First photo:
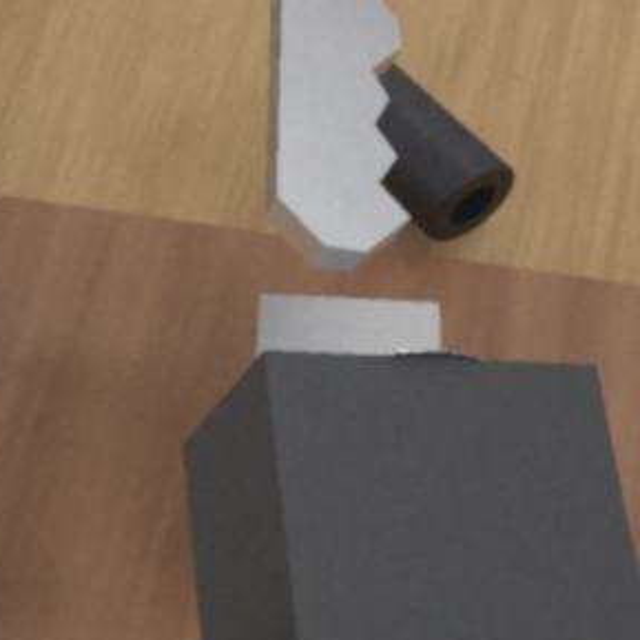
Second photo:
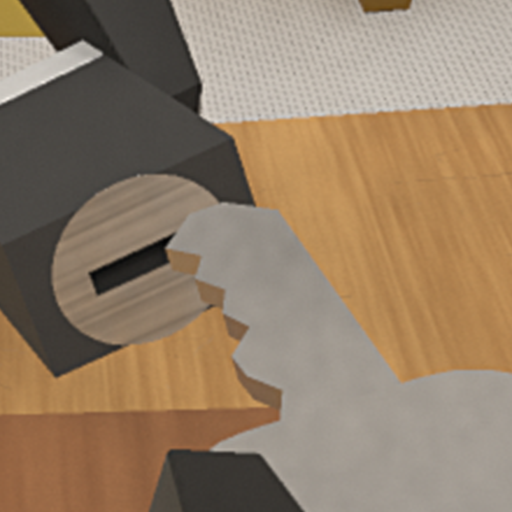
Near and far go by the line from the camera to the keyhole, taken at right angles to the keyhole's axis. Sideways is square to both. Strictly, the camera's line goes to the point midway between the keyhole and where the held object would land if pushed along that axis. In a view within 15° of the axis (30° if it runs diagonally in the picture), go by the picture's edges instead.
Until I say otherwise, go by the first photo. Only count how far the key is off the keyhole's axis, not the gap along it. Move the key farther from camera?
Yes
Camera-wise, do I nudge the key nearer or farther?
farther
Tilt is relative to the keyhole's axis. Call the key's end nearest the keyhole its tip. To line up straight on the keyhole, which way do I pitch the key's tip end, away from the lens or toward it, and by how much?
Away from the lens, 9.5°
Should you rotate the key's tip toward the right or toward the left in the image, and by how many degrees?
Toward the right, 5.6°
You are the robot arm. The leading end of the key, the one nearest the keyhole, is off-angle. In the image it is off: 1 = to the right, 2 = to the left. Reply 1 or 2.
2
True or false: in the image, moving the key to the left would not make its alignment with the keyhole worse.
False
